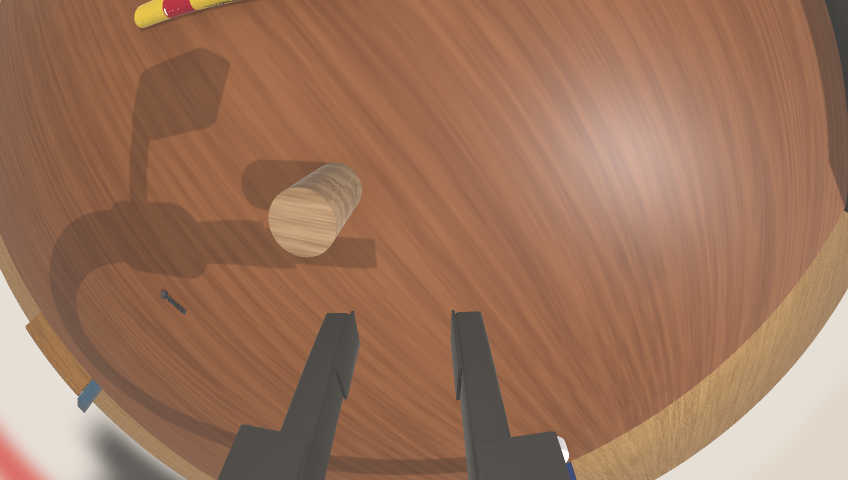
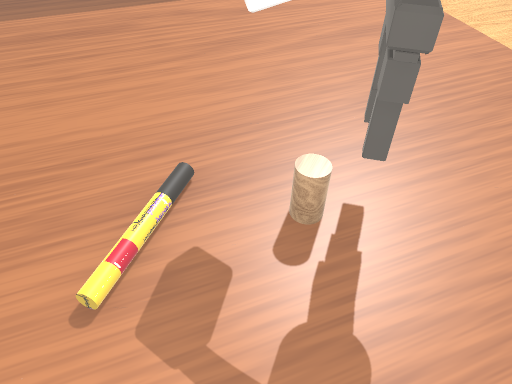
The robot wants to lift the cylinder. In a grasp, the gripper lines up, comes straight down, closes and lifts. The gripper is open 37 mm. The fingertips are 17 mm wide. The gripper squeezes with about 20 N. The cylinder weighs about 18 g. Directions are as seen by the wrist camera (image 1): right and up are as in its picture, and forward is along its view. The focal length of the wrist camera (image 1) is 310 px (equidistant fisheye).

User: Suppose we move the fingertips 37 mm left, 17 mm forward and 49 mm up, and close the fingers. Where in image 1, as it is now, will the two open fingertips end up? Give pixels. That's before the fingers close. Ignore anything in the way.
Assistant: [287, 209] and [363, 205]

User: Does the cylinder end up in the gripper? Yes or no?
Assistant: Yes

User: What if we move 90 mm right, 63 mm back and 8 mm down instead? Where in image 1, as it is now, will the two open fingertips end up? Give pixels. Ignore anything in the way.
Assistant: [668, 402] and [740, 370]

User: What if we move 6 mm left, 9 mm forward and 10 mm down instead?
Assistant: [348, 343] and [434, 343]

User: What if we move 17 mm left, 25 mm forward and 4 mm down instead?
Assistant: [335, 319] and [411, 320]

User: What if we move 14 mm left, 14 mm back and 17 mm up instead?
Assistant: [310, 289] and [414, 289]

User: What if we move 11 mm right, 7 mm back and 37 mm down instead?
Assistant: [386, 418] and [478, 415]

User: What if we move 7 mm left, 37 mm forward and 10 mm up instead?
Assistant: [357, 288] and [430, 288]

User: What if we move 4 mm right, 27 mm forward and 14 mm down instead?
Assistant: [377, 340] and [453, 339]
